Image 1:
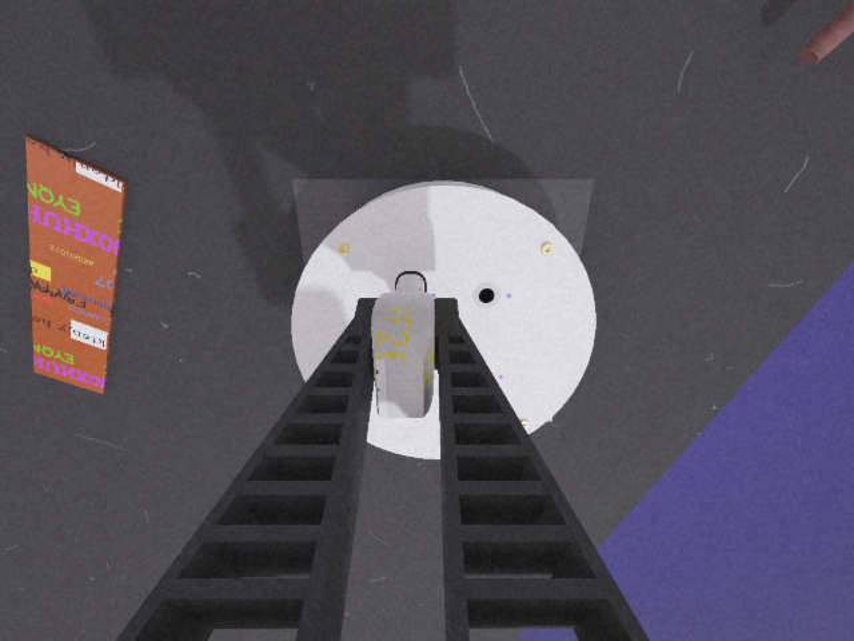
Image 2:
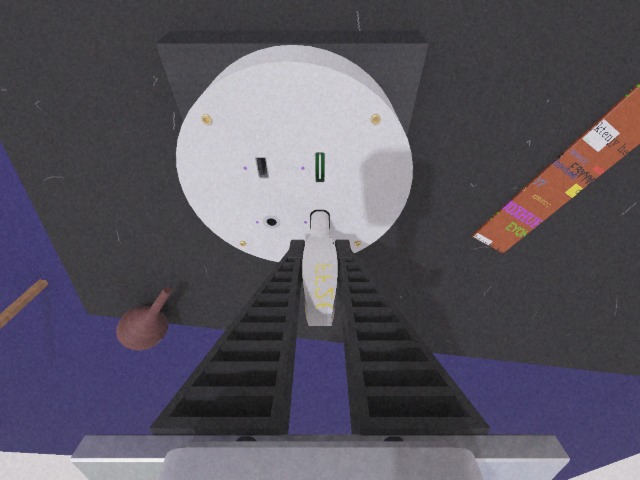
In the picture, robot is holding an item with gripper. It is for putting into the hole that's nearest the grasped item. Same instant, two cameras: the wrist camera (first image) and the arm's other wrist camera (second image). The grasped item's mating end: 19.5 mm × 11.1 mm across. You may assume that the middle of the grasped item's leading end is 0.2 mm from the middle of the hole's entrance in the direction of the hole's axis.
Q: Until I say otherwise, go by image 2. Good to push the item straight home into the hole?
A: Yes. It's lined up and straight, so guide it straight in.
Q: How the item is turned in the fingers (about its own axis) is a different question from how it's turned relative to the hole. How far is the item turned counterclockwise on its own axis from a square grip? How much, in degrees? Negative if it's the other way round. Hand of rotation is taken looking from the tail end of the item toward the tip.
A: 0.0
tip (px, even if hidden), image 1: [411, 295]
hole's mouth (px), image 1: [411, 295]
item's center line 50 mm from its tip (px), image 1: [404, 353]
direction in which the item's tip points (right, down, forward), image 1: [0.00, -0.41, 0.91]
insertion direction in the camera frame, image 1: [0.00, -0.41, 0.91]
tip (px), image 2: [319, 222]
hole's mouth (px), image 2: [319, 222]
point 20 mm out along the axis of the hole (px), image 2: [319, 244]
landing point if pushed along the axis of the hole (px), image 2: [319, 222]
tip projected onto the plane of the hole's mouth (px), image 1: [411, 295]
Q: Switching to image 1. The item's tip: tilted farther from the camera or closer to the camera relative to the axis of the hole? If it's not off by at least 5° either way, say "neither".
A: neither
